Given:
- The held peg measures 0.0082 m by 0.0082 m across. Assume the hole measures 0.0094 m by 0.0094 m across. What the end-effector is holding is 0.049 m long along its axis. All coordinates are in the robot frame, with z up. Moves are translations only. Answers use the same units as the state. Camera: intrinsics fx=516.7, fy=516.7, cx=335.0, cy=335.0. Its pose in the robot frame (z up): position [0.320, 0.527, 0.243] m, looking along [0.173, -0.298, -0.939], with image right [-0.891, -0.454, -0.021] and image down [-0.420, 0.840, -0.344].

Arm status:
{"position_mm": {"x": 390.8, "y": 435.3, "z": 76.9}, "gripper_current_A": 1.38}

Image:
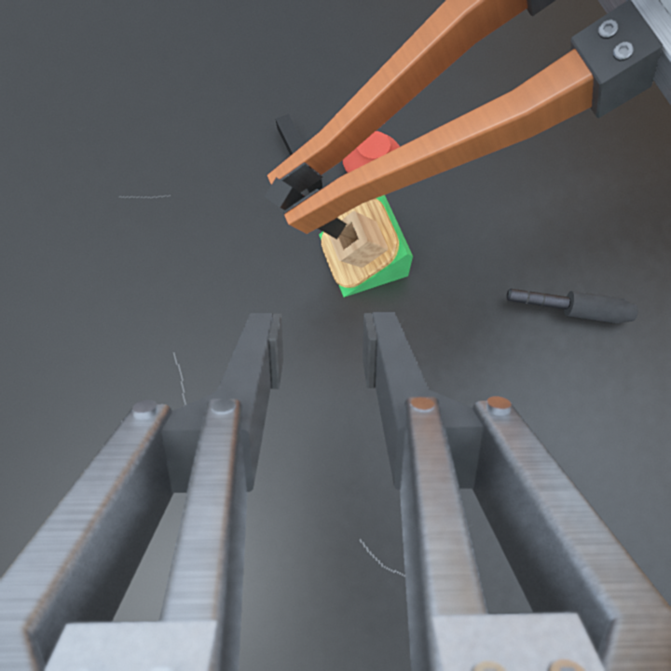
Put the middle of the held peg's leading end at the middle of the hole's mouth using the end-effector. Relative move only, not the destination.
{"x": -3.7, "y": -4.1, "z": -10.8}
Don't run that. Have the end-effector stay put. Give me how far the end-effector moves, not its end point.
{"x": 0.0, "y": 0.0, "z": 0.0}
